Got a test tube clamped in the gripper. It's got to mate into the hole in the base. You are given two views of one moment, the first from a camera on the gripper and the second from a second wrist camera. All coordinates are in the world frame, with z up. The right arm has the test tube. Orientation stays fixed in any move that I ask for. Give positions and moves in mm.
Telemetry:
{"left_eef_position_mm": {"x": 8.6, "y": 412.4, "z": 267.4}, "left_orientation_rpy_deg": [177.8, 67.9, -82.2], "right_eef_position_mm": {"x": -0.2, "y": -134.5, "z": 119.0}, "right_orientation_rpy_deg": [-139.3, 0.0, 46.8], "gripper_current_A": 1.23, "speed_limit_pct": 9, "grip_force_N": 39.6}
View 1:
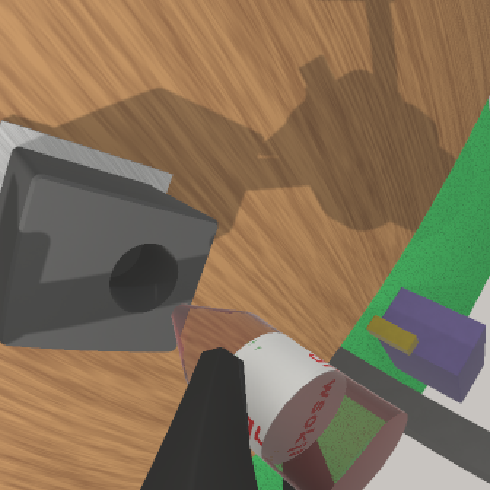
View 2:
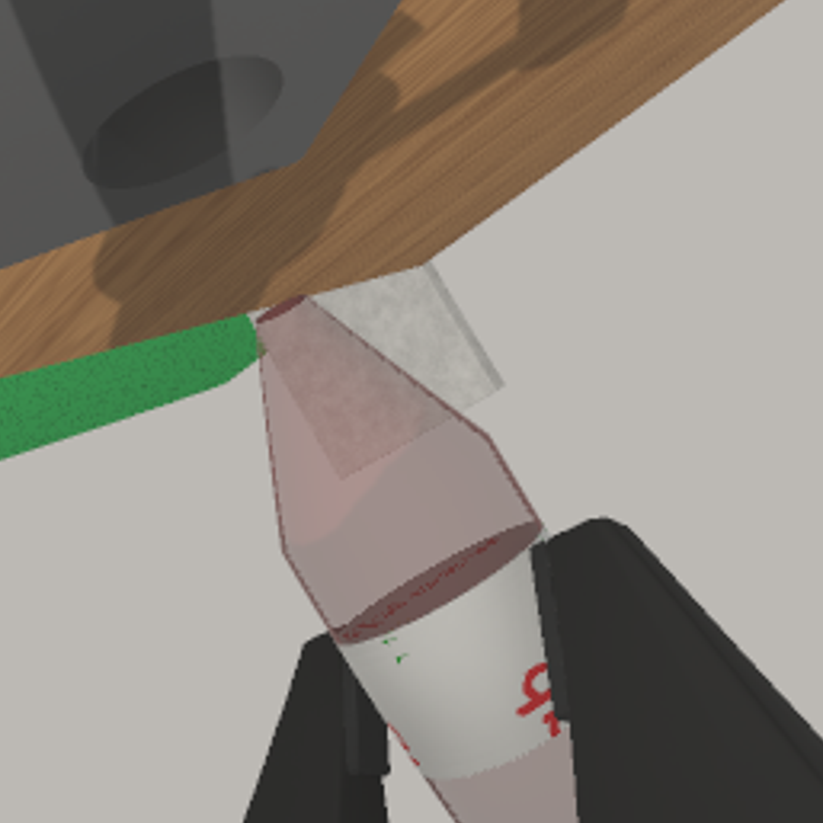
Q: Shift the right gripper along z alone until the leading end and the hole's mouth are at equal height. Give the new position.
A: {"x": -0.2, "y": -134.5, "z": 95.1}
